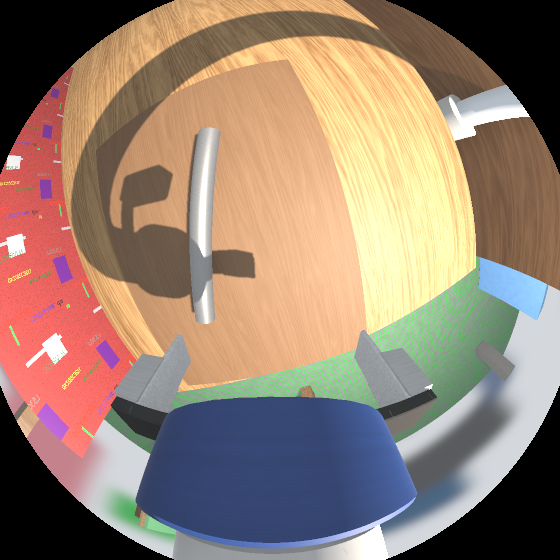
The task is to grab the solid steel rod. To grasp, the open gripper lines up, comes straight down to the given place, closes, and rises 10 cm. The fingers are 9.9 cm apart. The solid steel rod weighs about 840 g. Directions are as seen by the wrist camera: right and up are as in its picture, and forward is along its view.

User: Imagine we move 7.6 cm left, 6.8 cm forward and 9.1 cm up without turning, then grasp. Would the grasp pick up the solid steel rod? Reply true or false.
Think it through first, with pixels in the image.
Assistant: Open fingertips: [156, 231] and [246, 222]
Their height above the table: 2.9 cm
Way in: clear.
Between the pads: nothing. They close 0.4 cm short of it.
Answer: false
